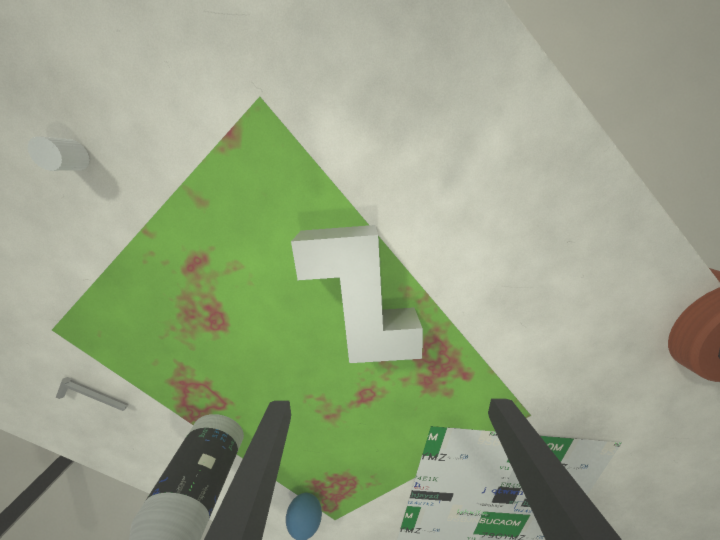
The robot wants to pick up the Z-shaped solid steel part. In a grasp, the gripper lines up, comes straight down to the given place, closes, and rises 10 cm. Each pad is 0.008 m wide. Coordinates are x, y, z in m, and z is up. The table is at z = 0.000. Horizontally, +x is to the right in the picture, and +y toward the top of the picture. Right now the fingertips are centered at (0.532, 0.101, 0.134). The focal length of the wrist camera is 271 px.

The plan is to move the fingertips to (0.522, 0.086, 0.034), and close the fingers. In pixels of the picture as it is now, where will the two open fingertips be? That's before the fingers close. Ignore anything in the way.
(311, 305) and (408, 305)

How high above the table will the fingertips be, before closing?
0.034 m

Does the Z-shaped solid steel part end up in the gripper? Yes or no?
No

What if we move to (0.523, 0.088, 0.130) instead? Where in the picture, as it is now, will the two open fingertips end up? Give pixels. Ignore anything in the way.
(272, 424) and (456, 422)

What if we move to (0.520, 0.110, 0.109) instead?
(272, 341) and (437, 339)
